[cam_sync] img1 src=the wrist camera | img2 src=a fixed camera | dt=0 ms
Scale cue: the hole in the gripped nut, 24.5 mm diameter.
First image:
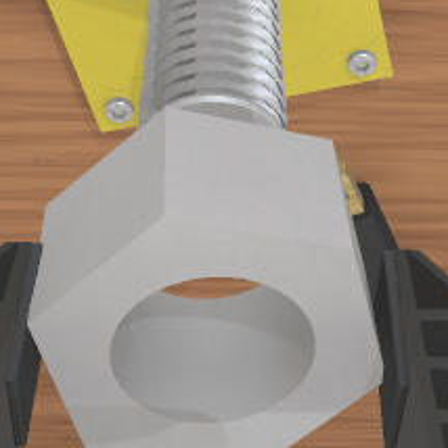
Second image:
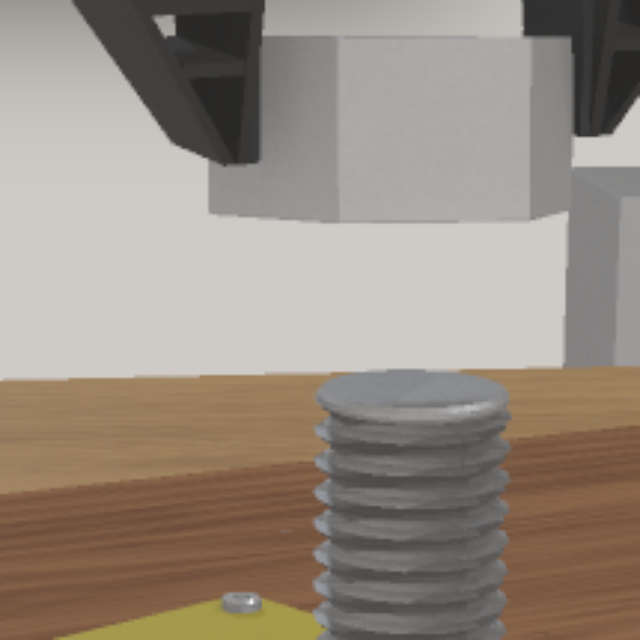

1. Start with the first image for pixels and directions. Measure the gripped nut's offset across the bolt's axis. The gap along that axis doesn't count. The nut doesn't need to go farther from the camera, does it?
Yes, it does.

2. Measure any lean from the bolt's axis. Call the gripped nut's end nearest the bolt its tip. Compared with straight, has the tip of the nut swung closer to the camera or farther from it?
farther

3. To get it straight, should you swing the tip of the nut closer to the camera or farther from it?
closer

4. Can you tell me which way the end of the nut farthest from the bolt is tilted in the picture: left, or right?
Right
